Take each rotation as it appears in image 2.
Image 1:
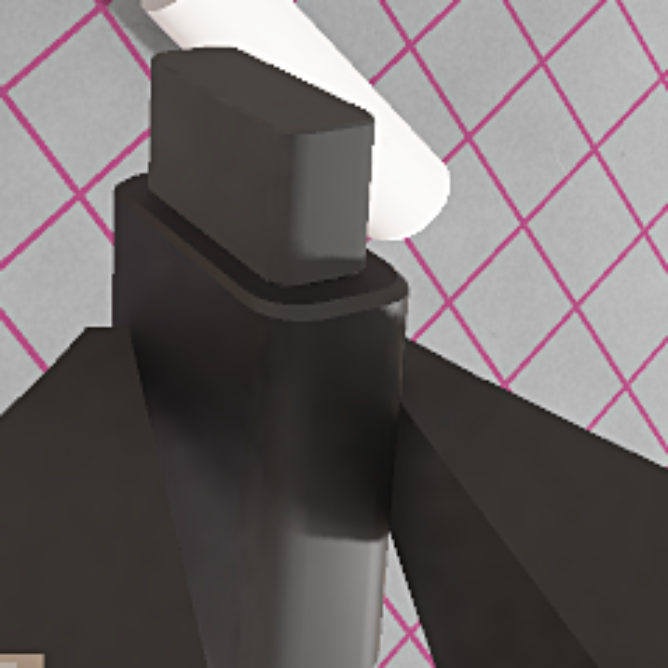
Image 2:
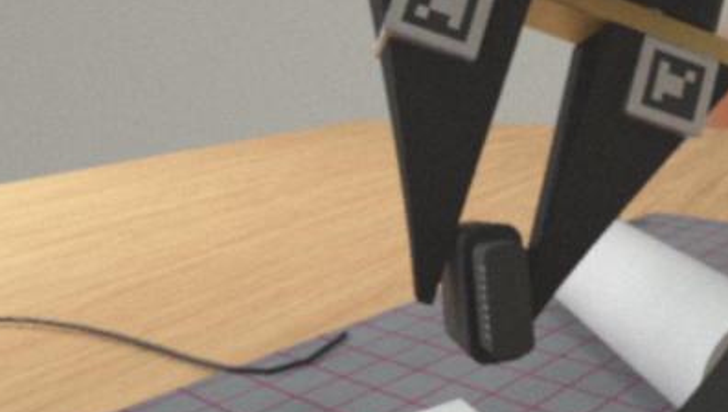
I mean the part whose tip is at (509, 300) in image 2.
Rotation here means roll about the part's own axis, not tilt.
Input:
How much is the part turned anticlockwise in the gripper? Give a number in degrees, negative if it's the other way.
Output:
+22

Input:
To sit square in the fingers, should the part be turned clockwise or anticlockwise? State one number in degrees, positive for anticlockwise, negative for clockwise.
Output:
-22
